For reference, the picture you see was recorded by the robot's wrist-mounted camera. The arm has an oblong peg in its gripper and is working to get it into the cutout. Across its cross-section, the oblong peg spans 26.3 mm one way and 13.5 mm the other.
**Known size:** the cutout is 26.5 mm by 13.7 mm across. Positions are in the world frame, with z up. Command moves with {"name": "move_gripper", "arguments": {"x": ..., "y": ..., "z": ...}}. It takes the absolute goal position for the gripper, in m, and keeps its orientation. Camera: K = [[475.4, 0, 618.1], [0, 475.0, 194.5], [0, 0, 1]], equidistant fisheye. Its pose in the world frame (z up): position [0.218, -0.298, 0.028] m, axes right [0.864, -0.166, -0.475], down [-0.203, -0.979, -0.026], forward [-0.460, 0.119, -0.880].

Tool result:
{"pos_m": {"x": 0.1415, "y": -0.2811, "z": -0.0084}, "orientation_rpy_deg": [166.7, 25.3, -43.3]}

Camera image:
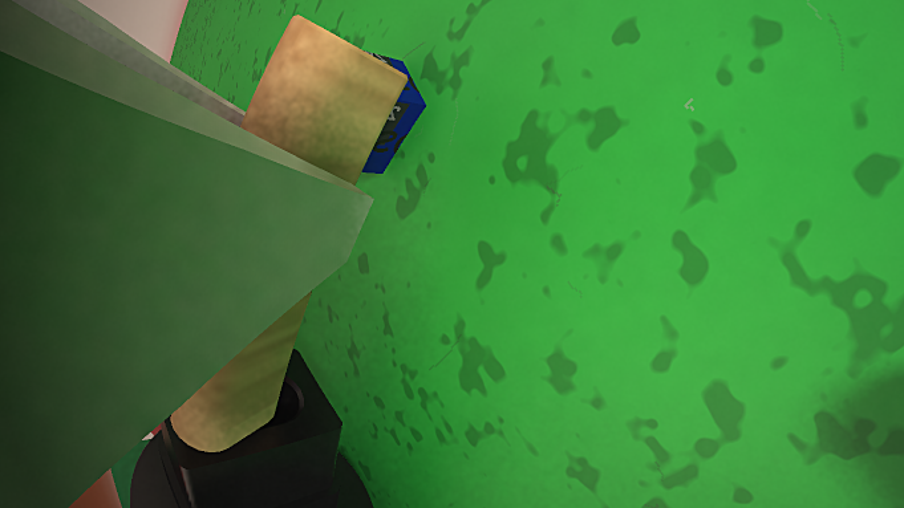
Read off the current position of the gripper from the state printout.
{"x": 0.1415, "y": -0.2811, "z": -0.0084}
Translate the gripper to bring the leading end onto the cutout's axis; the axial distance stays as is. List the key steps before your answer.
Now at {"x": 0.1415, "y": -0.2811, "z": -0.0084}
Move by {"x": -0.0032, "y": 0.0029, "z": -0.0062}
x: 0.1415 - 0.0032 = 0.1383
y: -0.2811 + 0.0029 = -0.2782
z: -0.0084 - 0.0062 = -0.0146
=> {"name": "move_gripper", "arguments": {"x": 0.1383, "y": -0.2782, "z": -0.0146}}
